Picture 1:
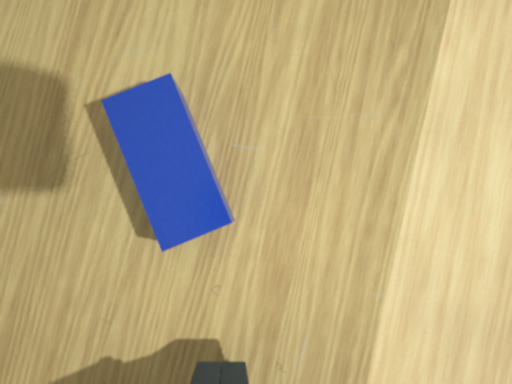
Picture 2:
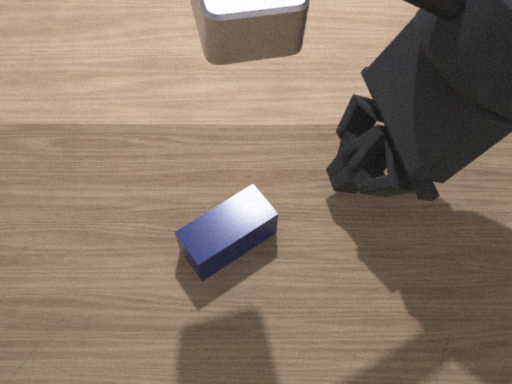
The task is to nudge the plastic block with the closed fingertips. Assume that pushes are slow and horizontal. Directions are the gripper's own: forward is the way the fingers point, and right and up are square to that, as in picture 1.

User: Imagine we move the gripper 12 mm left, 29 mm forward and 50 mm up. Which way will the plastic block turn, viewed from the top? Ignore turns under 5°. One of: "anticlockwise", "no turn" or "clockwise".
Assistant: no turn

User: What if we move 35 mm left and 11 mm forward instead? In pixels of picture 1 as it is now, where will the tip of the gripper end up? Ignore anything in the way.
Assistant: (132, 353)

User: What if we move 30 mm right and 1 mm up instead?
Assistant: (305, 376)
